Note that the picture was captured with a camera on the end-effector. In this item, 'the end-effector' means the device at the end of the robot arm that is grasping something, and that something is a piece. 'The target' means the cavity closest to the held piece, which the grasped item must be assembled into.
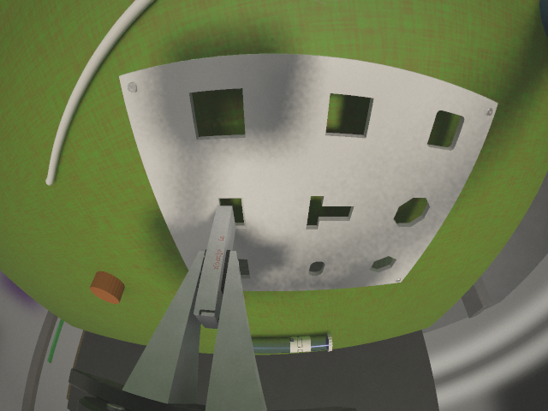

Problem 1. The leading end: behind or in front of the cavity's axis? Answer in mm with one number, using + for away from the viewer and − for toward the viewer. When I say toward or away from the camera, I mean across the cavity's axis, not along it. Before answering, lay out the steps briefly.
Leading end at [226, 216], cavity at [231, 214]
Gap along the axis ≈ 0.2 mm
Pushed straight in, it lands at [227, 216]
Its miss has a component of 3.2 px away from the viewer
Scale that way ≈ 1.51 px/mm
Offset = 3.2 / 1.51 = 2.1 mm
Answer: 2.1
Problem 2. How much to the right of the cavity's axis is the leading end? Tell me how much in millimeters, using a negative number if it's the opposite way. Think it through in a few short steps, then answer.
Leading end at [226, 216], cavity at [231, 214]
Gap along the axis ≈ 0.2 mm
Pushed straight in, it lands at [227, 216]
Its miss has a component of 4.2 px to the left
Scale that way ≈ 2.13 px/mm
Offset = 4.2 / 2.13 = 2.0 mm
Answer: -2.0
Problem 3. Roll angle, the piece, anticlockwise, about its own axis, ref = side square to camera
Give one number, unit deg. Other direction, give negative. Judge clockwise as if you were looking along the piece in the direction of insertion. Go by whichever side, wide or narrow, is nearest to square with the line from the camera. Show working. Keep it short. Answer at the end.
Across its leading end, its midline runs from [219, 216] to [234, 216]
Square to the camera, that would run from [219, 215] to [234, 218]
So it's rolled about 16° anticlockwise
Answer: 16
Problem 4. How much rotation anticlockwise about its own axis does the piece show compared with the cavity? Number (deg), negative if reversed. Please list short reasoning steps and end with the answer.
Across its leading end, its midline runs from [219, 216] to [234, 216]
Matched to the cavity, that would run from [219, 216] to [234, 216]
So it's rolled about 0°
Answer: 0
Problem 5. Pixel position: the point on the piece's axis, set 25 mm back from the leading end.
[218, 260]
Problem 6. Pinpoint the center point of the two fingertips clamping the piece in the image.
[219, 254]
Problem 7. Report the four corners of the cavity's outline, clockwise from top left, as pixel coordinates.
[218, 199], [240, 199], [244, 227], [223, 227]
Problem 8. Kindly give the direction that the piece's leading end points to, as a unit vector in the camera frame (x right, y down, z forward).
[0.00, -0.68, 0.73]
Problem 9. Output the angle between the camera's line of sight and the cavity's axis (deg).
45
